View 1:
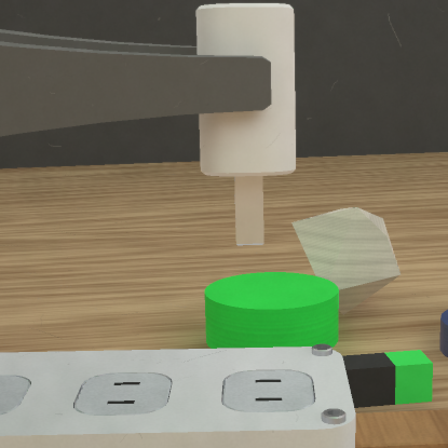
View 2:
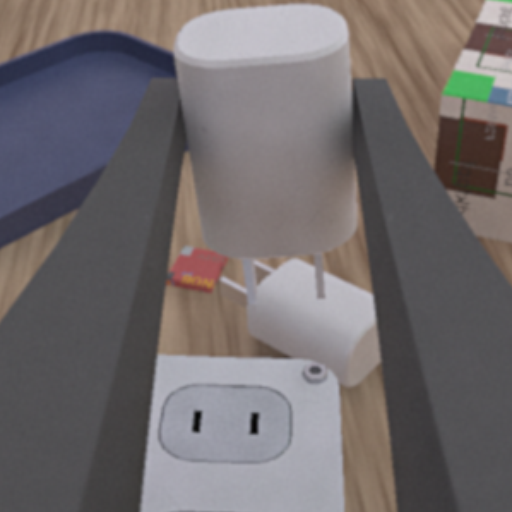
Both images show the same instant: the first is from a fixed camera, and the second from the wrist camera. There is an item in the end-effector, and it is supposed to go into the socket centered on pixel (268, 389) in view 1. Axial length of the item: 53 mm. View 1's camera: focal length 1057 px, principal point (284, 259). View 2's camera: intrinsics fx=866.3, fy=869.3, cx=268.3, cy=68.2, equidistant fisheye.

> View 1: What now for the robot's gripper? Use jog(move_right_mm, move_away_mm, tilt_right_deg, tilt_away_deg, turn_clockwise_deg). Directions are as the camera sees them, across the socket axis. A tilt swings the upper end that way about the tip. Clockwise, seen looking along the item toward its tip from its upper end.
jog(3.9, 12.9, 0, -5, 2)
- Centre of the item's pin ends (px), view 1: (249, 240)
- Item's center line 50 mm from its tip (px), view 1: (244, 20)
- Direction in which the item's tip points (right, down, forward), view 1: [0.02, 0.99, 0.16]
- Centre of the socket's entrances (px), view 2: (225, 422)
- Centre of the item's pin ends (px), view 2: (286, 292)
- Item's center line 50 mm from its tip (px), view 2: (261, 47)
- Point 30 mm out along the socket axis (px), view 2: (221, 324)
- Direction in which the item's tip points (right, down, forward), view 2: [0.09, 0.90, 0.43]
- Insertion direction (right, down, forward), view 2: [0.00, 0.90, 0.43]
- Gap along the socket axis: 42.2 mm
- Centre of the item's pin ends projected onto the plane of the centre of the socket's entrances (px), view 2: (284, 436)
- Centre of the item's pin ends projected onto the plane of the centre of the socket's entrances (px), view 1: (253, 409)

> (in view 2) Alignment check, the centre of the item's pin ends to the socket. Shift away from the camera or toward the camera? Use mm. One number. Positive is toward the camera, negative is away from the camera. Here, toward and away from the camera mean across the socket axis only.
-4.5
